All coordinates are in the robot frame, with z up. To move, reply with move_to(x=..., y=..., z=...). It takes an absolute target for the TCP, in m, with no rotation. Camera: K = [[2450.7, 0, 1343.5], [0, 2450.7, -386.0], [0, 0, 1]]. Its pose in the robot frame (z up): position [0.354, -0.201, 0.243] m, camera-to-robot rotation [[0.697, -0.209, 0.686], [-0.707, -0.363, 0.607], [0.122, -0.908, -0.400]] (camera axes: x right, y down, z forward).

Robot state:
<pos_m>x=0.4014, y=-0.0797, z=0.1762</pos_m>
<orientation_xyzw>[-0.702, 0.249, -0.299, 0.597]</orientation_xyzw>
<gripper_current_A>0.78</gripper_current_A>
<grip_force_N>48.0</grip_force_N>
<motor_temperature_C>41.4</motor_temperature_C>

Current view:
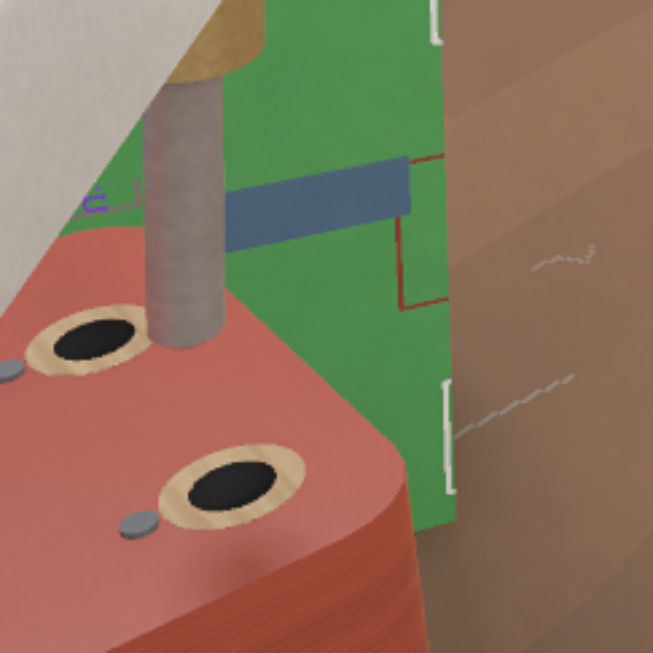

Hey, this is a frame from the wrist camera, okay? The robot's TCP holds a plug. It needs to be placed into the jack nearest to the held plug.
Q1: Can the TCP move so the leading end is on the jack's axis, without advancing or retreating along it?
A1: move_to(x=0.4025, y=-0.0801, z=0.1763)
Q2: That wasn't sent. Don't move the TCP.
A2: move_to(x=0.4014, y=-0.0797, z=0.1762)
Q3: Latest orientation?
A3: [-0.702, 0.249, -0.299, 0.597]
